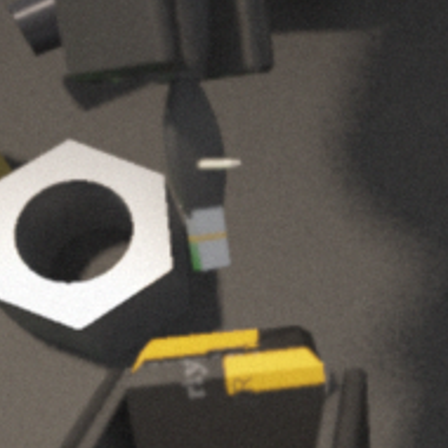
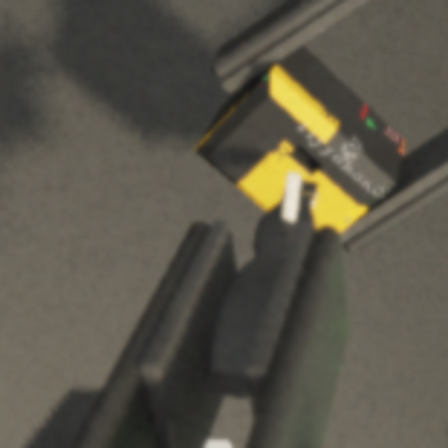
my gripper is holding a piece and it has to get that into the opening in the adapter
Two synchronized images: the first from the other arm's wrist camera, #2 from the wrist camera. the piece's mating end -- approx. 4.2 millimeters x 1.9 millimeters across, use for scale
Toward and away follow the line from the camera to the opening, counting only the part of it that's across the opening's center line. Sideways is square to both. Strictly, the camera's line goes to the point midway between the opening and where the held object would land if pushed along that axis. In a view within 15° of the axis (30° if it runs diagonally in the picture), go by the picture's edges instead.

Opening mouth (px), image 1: (226, 349)
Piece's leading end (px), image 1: (212, 267)
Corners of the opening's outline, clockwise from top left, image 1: (208, 349), (243, 345), (243, 349), (207, 353)
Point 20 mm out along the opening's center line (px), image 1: (202, 196)
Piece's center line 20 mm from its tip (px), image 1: (186, 97)
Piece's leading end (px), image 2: (303, 184)
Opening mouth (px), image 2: (305, 160)
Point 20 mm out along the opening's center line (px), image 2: (279, 226)
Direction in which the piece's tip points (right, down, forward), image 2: [0.04, -0.57, 0.82]
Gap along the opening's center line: 11.5 mm
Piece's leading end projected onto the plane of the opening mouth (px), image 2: (317, 149)
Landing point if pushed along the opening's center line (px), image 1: (225, 354)

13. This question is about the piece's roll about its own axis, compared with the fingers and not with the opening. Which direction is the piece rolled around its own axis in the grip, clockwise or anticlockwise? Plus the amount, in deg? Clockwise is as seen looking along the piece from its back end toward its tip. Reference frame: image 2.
Hard to tell from this view: somewhere between 23° clockwise and 5° anticlockwise. A closer look or another angle would help.

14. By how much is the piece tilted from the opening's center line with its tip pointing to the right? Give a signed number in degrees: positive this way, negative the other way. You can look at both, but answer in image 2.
0

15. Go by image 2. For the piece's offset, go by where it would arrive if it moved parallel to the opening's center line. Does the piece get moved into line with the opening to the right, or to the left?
left

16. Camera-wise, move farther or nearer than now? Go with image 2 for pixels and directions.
Farther

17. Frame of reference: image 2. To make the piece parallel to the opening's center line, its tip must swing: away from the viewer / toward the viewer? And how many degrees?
0°

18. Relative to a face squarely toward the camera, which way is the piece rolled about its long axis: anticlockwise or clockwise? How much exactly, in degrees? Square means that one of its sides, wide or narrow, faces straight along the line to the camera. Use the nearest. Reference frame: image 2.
Unclear from this view: somewhere between 1° anticlockwise and 30° anticlockwise. I'd look again from closer, or from another side.

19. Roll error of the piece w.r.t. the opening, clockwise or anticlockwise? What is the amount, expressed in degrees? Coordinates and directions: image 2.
Hard to tell from this view: probably between 25° anticlockwise and 54° anticlockwise. A closer look or another angle would help.
